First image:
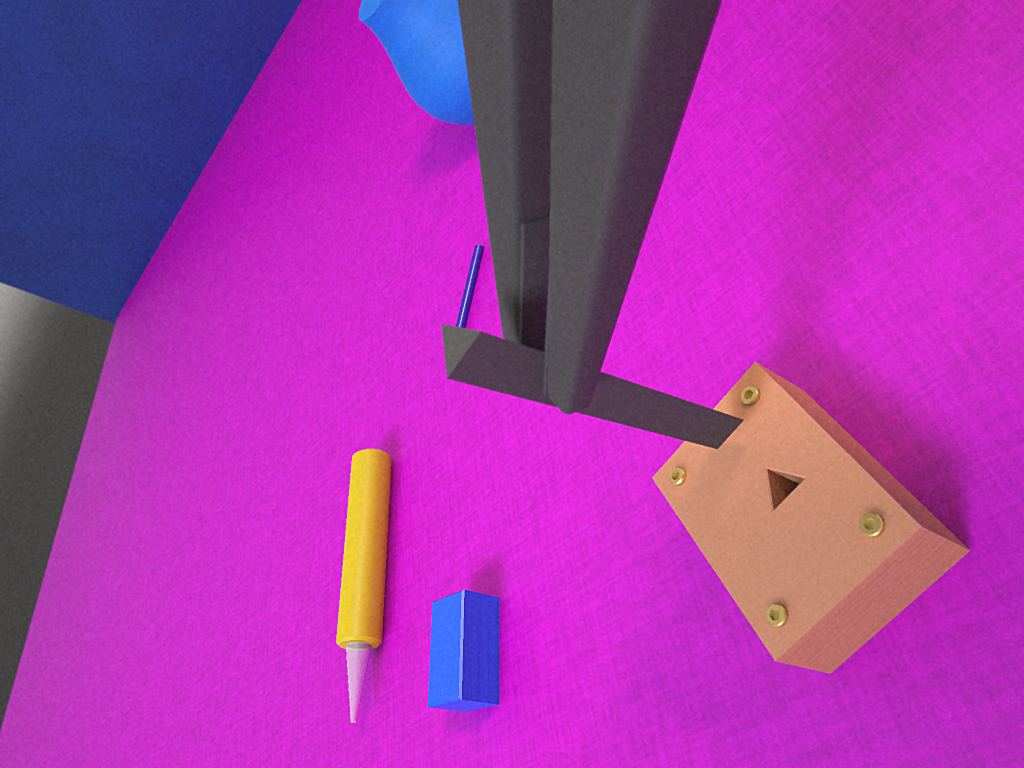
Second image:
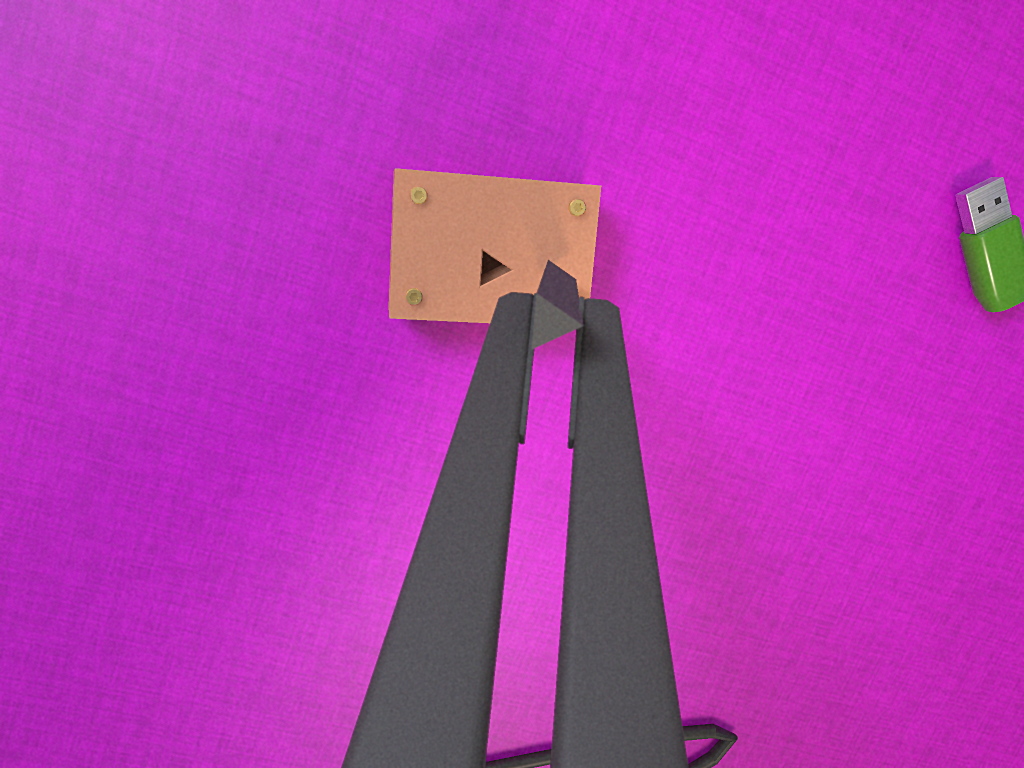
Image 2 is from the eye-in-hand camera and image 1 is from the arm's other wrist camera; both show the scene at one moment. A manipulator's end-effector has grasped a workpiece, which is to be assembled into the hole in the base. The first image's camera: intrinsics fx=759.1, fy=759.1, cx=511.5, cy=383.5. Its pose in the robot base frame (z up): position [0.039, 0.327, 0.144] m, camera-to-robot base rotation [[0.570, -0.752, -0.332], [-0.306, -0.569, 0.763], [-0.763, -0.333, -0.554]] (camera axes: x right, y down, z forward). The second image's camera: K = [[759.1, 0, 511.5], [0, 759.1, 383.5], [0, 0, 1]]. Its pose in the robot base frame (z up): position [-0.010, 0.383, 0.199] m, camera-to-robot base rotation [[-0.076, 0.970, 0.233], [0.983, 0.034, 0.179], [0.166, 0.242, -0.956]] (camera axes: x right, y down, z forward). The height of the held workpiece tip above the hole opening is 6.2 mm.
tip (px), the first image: (723, 426)
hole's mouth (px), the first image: (780, 485)
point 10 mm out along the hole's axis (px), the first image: (749, 471)
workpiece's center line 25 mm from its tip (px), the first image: (656, 406)
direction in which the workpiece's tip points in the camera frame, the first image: [0.67, 0.19, 0.72]
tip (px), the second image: (556, 277)
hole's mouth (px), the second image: (491, 269)
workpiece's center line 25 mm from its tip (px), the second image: (555, 288)
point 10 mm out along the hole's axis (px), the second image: (498, 273)
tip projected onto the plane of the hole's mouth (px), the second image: (550, 274)
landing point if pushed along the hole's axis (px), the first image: (741, 436)
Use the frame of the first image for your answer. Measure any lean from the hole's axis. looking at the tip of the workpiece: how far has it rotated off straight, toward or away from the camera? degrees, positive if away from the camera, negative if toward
+13°
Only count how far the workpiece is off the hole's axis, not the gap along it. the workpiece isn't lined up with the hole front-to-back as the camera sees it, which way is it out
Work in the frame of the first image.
back, away from the camera
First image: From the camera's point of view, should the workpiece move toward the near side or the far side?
Toward the near side.
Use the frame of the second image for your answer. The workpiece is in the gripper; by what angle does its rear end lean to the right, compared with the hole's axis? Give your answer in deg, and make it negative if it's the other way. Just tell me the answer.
-13
